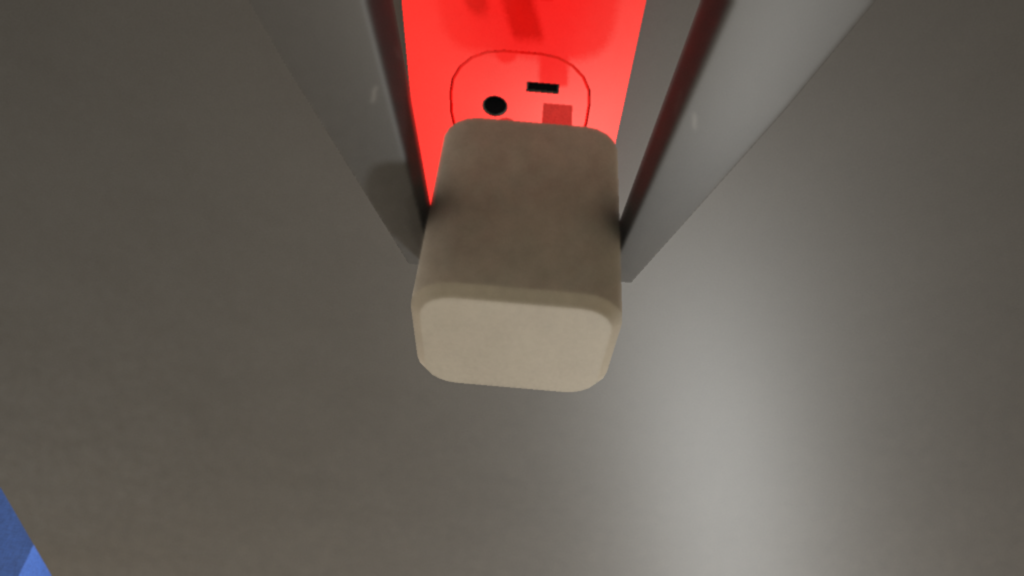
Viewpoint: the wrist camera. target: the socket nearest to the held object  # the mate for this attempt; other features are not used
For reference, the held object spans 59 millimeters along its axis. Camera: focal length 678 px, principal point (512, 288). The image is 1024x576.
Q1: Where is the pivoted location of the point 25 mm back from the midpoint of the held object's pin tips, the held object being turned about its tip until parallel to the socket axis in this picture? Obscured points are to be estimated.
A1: (525, 207)

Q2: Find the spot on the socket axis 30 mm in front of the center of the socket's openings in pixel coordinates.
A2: (509, 197)

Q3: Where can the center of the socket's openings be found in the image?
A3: (519, 108)

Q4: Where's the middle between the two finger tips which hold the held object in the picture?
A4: (520, 261)

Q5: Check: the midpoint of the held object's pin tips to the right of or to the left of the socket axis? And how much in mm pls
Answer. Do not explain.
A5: 3.4 mm right

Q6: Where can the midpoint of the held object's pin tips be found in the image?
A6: (532, 126)

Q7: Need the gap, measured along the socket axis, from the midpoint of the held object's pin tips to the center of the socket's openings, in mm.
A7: 11.2

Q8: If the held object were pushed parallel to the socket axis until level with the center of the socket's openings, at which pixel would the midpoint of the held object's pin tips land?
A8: (534, 95)

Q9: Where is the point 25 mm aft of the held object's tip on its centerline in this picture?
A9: (525, 207)

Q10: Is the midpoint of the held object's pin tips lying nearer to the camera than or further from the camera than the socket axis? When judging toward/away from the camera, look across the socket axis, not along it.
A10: nearer

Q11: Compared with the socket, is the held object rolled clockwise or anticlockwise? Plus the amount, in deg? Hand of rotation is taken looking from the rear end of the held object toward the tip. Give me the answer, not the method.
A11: 0°

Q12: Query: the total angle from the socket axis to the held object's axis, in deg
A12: 0
